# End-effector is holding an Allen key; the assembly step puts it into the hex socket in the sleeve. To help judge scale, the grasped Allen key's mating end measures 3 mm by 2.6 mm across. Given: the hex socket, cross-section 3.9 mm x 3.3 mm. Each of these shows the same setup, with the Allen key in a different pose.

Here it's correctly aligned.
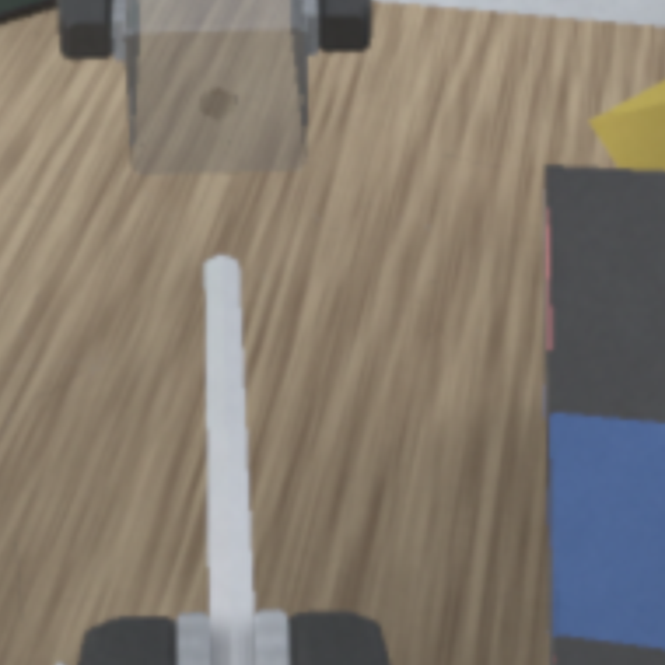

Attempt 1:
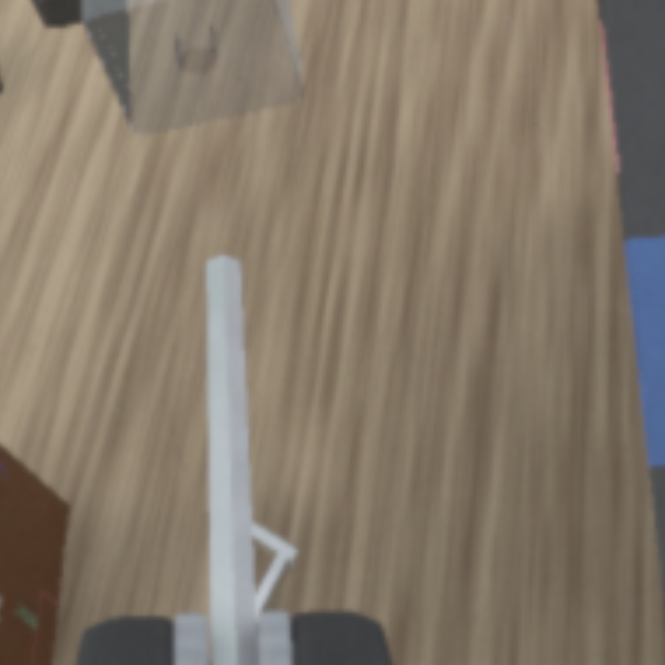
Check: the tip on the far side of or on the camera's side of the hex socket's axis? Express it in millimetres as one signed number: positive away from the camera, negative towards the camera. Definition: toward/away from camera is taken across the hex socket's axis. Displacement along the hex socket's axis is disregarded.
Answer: 3
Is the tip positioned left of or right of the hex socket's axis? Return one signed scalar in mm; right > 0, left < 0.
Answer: 1
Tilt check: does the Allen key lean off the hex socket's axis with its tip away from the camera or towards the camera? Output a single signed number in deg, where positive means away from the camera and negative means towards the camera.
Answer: 10
